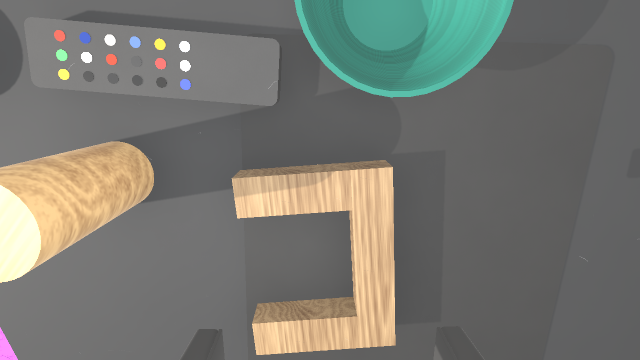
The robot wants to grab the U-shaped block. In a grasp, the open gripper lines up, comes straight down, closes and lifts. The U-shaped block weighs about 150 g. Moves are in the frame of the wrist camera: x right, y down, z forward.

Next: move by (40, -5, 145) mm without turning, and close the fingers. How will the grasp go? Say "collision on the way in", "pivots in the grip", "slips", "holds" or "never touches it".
holds
